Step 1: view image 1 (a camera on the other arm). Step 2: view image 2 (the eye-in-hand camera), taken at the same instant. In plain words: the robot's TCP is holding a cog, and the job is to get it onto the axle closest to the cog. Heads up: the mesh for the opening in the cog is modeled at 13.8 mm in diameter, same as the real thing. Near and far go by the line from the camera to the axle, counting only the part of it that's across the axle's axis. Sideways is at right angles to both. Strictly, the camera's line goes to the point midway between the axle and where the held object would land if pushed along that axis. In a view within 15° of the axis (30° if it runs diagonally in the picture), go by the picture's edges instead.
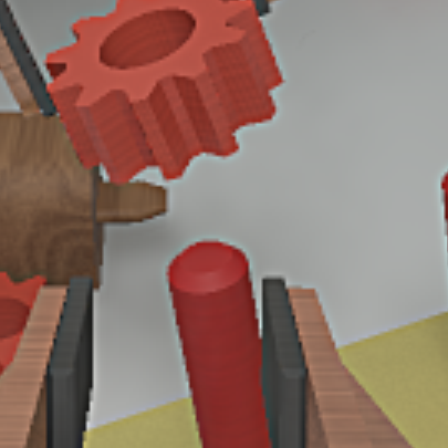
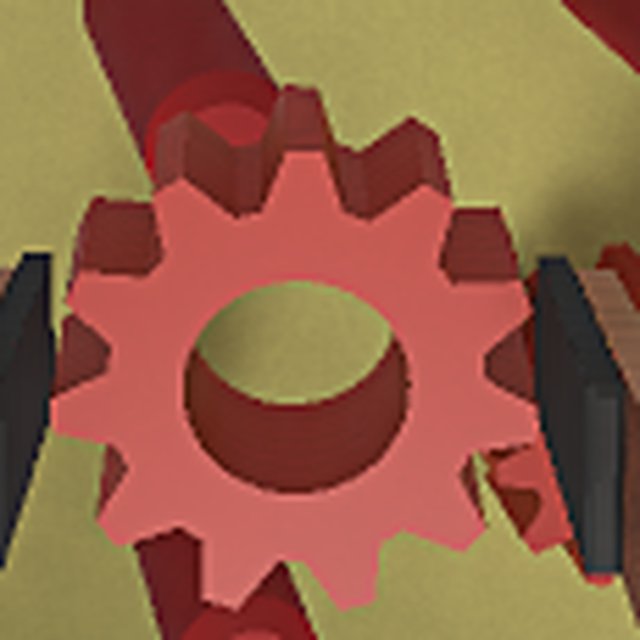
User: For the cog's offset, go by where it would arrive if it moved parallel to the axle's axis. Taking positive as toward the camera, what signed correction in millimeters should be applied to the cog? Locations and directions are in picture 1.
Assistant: -1.6 mm

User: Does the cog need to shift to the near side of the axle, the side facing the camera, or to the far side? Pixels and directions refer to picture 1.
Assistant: far

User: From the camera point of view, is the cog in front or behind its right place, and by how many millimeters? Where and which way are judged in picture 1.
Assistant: In front, 1.6 mm

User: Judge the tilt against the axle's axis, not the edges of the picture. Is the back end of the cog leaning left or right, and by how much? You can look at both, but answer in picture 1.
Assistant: Left, 11°

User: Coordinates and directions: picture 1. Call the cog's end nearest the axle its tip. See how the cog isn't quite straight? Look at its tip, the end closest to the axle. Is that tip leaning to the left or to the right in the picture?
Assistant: Right

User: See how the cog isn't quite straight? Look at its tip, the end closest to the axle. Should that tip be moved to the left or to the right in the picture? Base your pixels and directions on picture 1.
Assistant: Left
